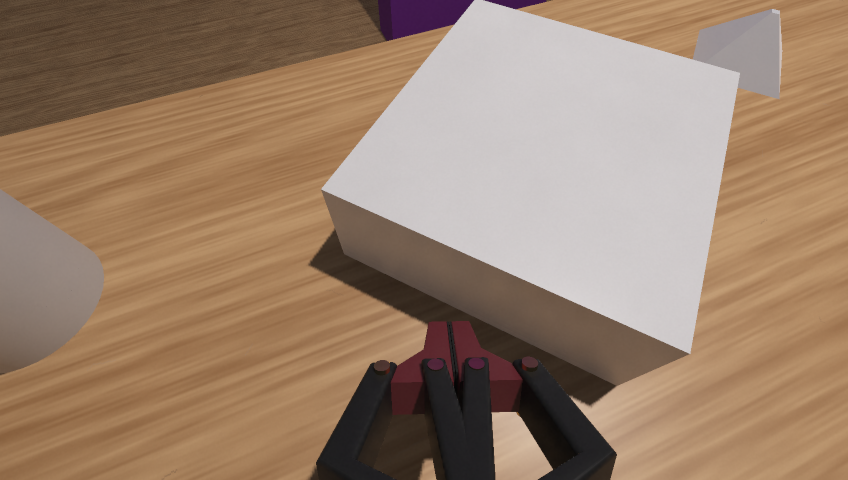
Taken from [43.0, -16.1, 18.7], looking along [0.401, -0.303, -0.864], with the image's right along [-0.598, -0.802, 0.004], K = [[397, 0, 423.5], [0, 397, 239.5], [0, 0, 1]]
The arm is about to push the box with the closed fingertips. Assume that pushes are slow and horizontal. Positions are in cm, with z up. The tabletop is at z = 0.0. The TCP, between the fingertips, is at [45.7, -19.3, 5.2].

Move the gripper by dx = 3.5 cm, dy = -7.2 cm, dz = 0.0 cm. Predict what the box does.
It slides along with almost no turn.
